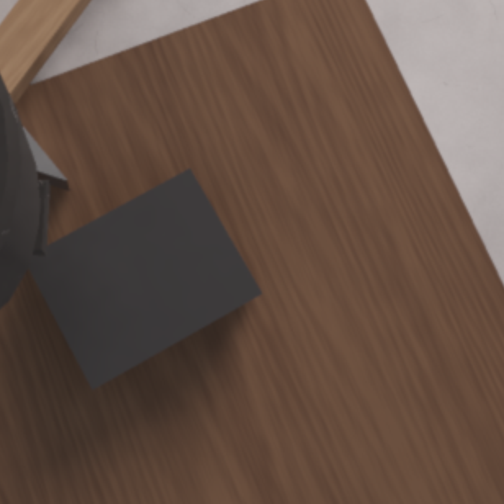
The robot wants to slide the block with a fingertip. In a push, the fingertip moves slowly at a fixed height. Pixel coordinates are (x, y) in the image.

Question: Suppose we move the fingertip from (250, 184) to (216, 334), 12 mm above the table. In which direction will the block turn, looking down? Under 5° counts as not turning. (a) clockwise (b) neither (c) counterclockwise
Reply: a

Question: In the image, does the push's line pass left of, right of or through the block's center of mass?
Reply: Right of it

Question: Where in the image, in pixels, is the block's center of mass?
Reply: (141, 279)

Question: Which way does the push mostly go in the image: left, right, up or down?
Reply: down
